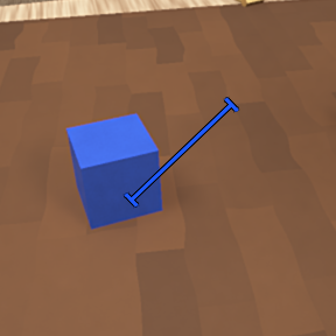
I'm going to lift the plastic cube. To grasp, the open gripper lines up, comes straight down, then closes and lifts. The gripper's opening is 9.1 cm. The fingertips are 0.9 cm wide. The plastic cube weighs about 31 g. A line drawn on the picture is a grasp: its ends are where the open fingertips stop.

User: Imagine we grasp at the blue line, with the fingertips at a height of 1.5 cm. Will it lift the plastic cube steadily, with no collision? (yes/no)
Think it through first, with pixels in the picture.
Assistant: Open fingertips: (131, 200) and (231, 104)
Way in: clear.
The fingers overlap it by 1.7 cm from their tips.
They only catch its edge, so the first finger pushes it aside.
Answer: no
